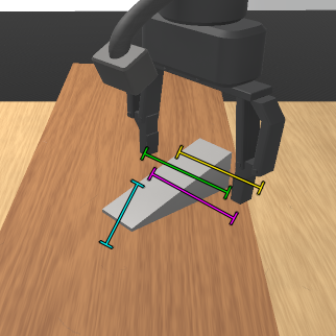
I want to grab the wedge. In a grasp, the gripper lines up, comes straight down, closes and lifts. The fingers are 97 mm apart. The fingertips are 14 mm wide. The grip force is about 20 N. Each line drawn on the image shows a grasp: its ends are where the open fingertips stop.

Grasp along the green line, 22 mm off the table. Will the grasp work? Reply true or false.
true
